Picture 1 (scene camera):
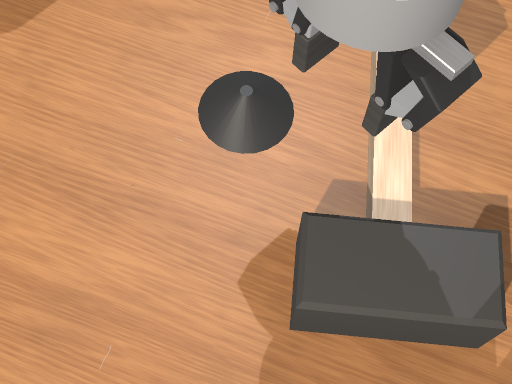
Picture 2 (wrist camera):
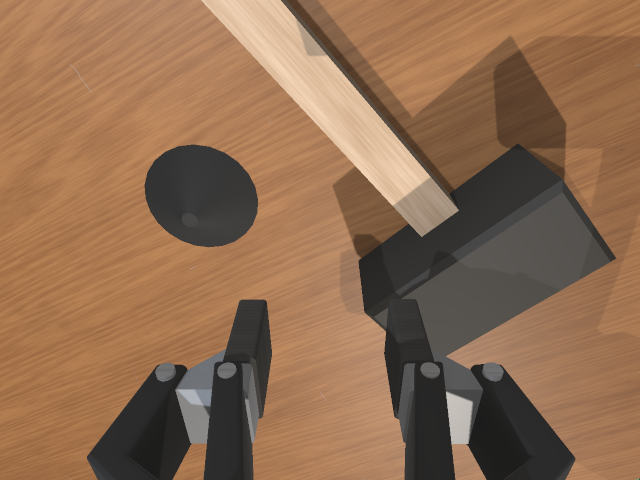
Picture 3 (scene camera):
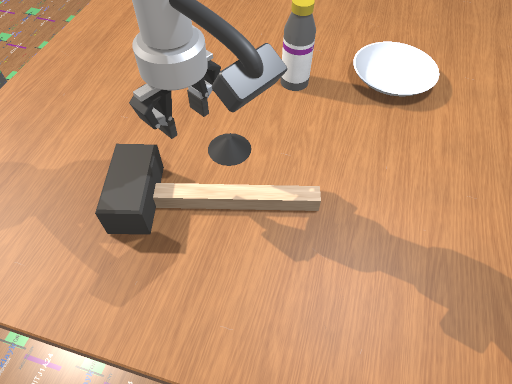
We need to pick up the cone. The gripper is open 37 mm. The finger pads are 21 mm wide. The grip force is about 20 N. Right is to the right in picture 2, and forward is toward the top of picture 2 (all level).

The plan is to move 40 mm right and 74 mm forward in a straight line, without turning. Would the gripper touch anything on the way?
No
